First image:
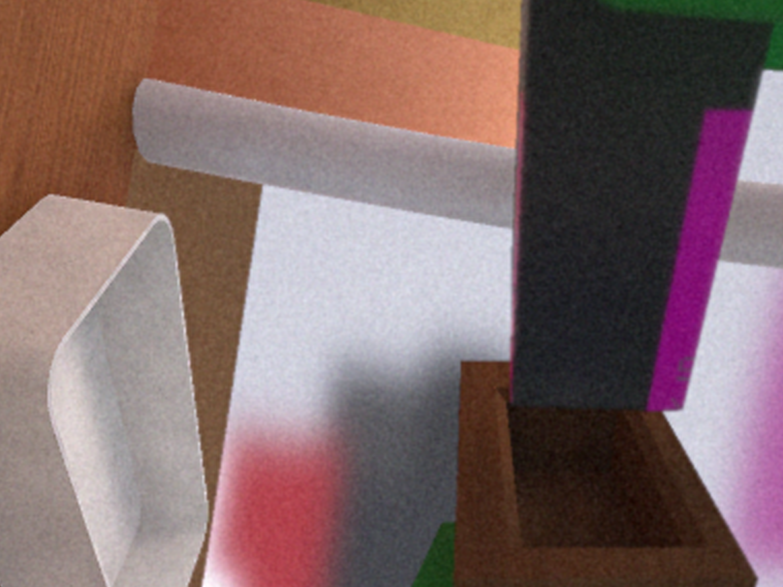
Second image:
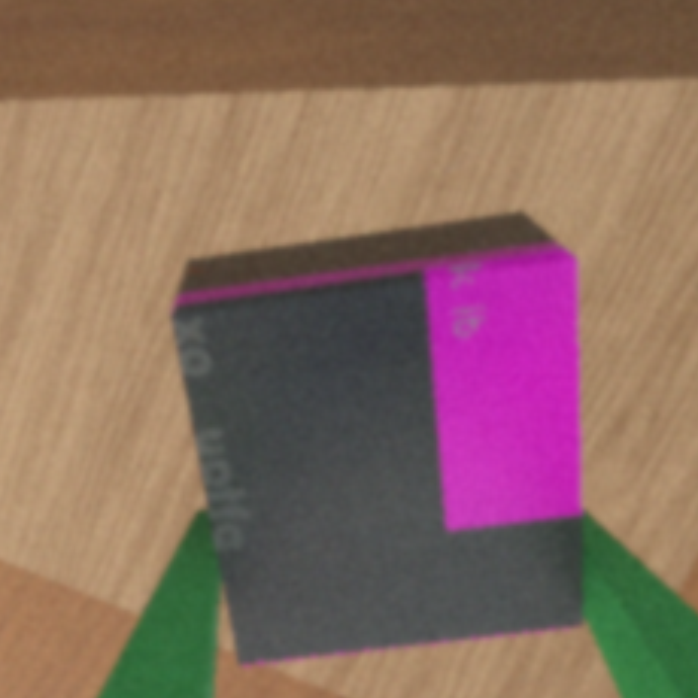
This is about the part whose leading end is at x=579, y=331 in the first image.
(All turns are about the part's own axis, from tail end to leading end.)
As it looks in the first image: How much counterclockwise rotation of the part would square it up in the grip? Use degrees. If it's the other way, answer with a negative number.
0.0
